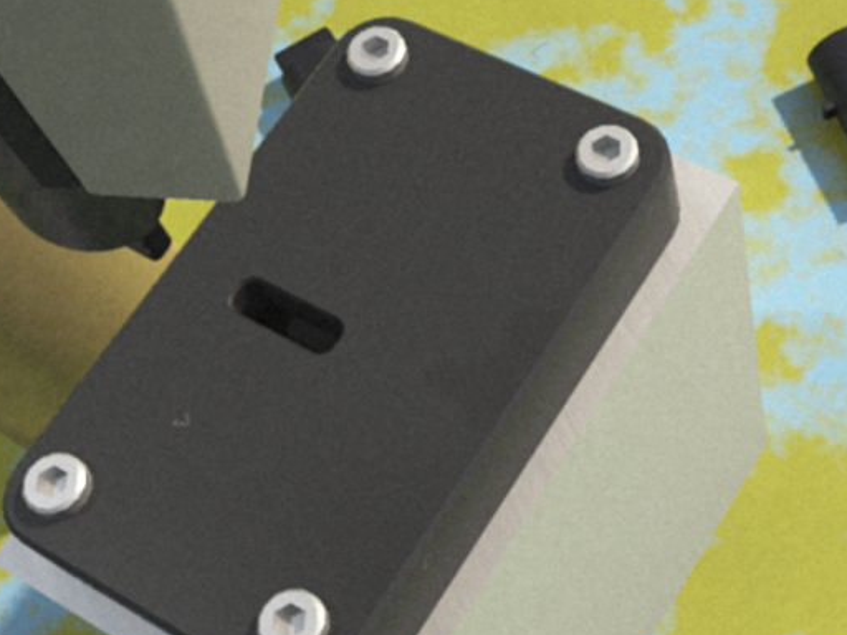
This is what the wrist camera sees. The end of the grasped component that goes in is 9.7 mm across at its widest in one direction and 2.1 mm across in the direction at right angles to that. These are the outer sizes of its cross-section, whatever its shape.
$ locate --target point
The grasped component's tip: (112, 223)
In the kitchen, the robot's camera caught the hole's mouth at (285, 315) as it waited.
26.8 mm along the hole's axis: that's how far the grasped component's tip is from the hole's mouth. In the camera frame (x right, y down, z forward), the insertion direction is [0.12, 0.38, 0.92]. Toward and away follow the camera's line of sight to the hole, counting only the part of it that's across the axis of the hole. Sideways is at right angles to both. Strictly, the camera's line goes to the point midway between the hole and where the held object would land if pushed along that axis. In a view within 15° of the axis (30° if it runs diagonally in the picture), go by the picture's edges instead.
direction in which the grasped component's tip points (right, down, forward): [0.02, 0.32, 0.95]
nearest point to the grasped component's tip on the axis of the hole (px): (158, 138)
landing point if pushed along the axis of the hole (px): (250, 387)
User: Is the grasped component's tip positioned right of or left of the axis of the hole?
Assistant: left
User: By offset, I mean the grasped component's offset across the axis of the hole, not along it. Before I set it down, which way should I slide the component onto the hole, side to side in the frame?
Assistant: Right
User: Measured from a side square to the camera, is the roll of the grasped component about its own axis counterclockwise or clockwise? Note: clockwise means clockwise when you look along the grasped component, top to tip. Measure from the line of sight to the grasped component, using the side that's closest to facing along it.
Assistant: counterclockwise
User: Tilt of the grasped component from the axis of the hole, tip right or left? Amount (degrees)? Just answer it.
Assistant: 2° left
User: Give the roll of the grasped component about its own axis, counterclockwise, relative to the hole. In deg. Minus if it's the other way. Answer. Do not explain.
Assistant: 1
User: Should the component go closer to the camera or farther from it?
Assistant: Farther
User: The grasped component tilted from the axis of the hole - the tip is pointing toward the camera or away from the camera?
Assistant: away
